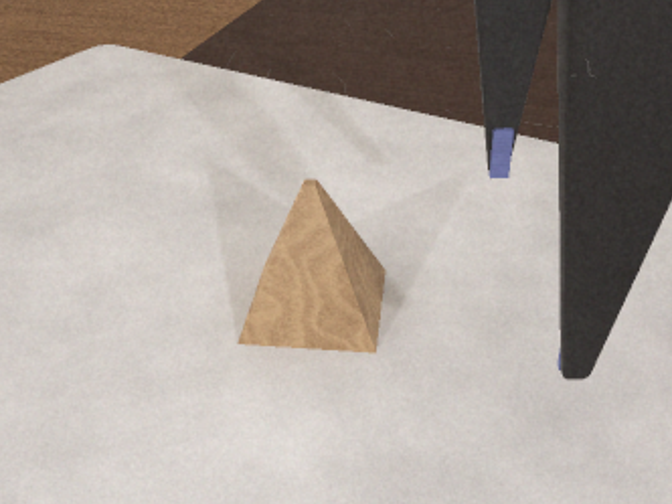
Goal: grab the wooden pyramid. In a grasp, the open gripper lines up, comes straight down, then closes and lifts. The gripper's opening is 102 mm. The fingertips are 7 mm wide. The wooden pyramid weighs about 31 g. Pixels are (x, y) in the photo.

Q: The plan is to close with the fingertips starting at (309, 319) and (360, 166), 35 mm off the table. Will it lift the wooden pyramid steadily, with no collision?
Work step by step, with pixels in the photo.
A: Way in: clear.
The fingers overlap it by 11 mm from their tips.
Width at the pads: 20 mm
Once gripped, the pads press on it about 25° from head-on.
Weight: about 31 g
Center of mass: (314, 273), 8 mm horizontally from the middle of where it's gripped
The pads can hold that.
Answer: Yes
